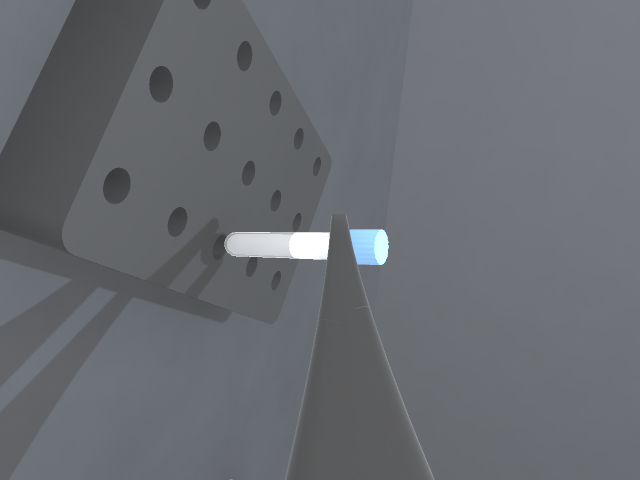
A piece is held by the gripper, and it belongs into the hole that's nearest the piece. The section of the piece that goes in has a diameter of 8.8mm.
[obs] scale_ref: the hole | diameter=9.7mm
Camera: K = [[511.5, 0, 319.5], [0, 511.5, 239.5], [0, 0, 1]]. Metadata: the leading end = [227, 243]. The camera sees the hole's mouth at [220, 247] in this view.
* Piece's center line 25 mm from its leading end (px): [284, 245]
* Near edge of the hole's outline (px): [213, 245]
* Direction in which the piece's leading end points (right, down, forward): [-0.87, -0.01, 0.50]
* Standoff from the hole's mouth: 2.9 mm
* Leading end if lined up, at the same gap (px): [226, 249]
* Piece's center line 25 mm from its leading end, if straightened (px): [288, 261]
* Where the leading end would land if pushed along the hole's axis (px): [220, 241]
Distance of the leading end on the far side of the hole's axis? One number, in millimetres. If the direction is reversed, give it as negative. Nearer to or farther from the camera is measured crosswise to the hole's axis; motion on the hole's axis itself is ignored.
-0.8
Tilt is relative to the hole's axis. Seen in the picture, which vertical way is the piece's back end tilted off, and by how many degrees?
Up, 11.6°
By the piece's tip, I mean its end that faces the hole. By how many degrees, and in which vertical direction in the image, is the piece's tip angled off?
11.6° down
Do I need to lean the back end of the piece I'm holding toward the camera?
No.
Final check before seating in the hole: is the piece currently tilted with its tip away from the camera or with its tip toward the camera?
It is tilted with its tip 12.3° away from the camera.
